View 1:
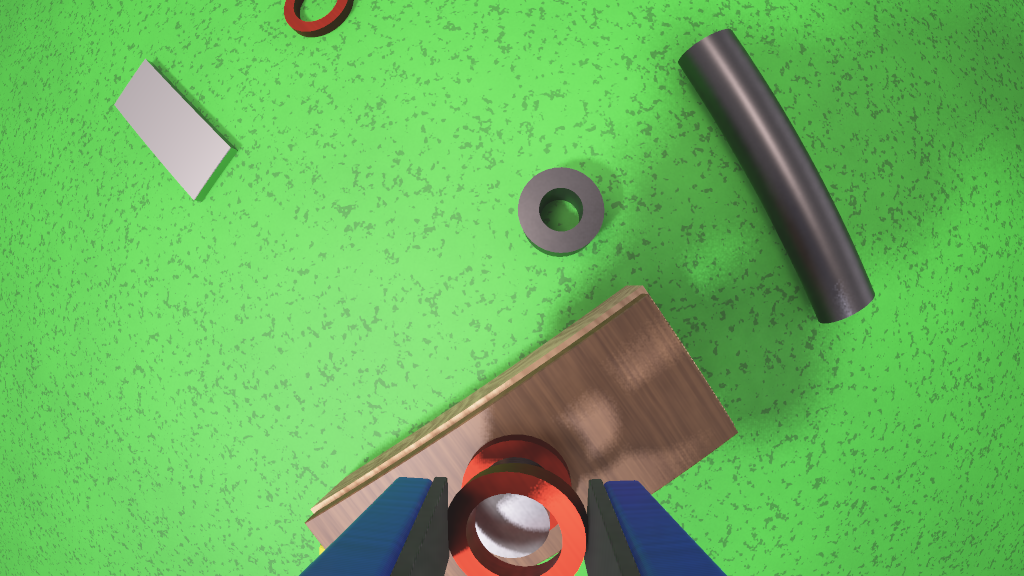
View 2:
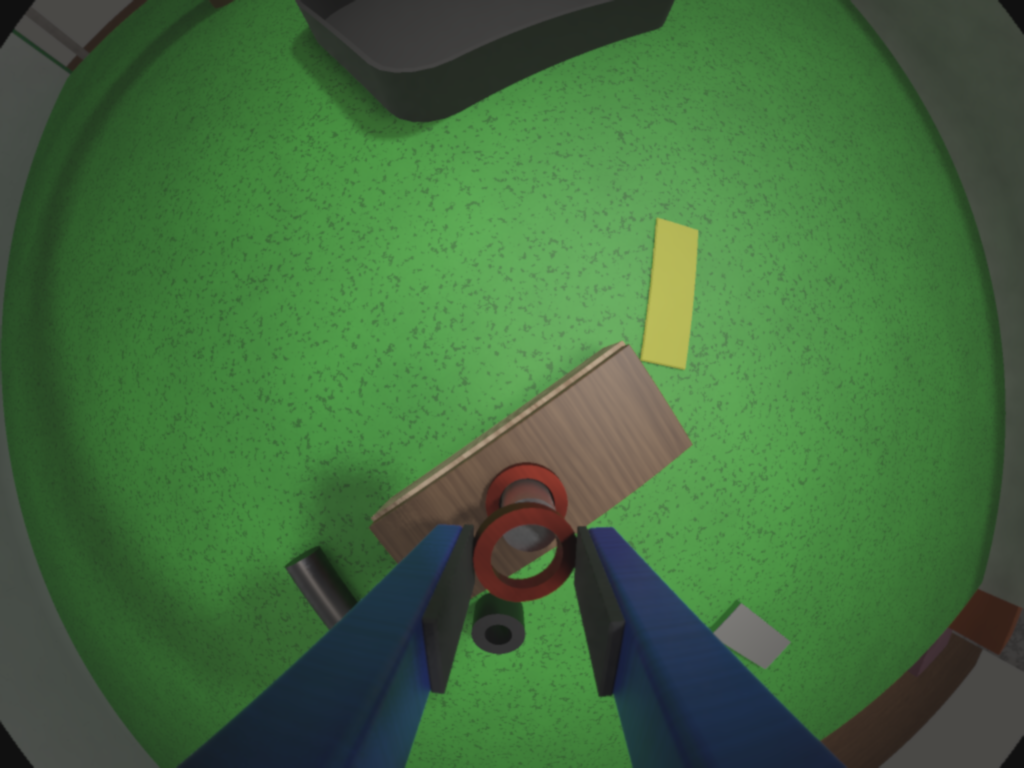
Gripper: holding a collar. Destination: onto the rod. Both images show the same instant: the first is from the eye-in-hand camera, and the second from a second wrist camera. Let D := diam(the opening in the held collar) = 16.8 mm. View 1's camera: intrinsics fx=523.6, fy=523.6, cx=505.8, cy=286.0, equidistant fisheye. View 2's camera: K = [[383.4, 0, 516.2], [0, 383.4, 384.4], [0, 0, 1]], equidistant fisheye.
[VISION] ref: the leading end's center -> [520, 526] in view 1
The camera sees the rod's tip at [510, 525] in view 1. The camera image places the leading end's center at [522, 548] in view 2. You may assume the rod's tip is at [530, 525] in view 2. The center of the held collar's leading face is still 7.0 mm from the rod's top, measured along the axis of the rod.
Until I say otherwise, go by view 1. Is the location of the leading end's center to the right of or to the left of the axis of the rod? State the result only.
Right

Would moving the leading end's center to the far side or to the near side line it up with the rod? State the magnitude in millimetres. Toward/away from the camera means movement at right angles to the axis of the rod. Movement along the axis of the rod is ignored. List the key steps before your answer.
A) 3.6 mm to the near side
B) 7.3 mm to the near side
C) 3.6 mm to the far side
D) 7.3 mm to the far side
View 1: leading end at [520, 526], rod at [510, 525]
View 2: leading end at [522, 548], rod at [530, 525]
Let g be the gap along the axis, d the offset away from view 1's camera, and s the offset to the right in view 1
s ≈ 1.8 mm
In view 1 it looks -0.1 mm out along the axis: 0.45 g + 0.9 d - 0.02 s = -0.1
In view 2 it looks 5.3 mm out along the axis: 0.37 g - 0.89 d - 0.26 s = 5.3
Solving: g = 7.0 mm, d = -3.6 mm
So: C

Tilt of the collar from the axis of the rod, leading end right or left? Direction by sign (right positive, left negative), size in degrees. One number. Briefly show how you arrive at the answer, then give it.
Leading end at [520, 526]
10 mm back along its center line: [505, 551]
If it were straight, that would be at [516, 552]
The difference has a component of 11.1 px left
At about 6.26 px/mm, that's 11.1 / 6.26 = 1.8 mm
Its rear end leans asin(1.8 / 10) = 10° that way, so its leading end points right
So: 10

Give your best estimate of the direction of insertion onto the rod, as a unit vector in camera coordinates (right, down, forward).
[0.08, 0.00, 1.00]

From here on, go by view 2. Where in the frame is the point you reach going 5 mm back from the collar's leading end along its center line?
[527, 557]

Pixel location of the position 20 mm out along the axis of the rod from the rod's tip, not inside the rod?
[536, 560]

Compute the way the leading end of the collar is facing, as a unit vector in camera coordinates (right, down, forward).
[-0.20, -0.01, 0.98]

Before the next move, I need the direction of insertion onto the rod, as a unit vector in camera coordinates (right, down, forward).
[-0.02, -0.01, 1.00]

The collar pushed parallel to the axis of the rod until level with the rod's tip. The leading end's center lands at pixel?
[521, 537]

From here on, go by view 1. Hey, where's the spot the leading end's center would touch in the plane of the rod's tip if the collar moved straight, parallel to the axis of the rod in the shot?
[522, 510]

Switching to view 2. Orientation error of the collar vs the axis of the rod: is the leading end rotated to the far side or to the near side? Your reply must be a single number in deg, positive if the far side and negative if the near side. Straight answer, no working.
-2

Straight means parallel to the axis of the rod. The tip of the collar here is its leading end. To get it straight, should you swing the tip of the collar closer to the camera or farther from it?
farther
